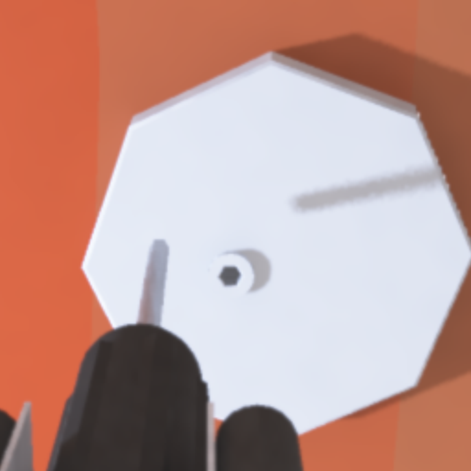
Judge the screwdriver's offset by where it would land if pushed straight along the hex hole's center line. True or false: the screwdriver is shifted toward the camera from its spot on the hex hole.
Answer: True
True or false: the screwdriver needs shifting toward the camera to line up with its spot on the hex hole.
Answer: False
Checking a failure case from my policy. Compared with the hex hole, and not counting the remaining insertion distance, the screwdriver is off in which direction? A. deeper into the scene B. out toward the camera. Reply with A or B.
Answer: B
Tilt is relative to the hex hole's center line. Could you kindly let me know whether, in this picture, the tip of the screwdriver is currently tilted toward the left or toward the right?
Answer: The tip is tilted toward the left.
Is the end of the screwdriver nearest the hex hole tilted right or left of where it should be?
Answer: left
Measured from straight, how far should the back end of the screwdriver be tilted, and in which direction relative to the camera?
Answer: 5°, away from the camera
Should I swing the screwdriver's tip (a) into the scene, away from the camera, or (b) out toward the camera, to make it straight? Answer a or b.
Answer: b
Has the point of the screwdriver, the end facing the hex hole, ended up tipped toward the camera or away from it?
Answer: Away from it
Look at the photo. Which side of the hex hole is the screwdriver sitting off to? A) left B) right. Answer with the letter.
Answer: A
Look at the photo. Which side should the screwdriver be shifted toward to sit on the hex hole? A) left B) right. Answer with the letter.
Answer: B
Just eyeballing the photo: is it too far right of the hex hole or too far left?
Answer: It's too far left.
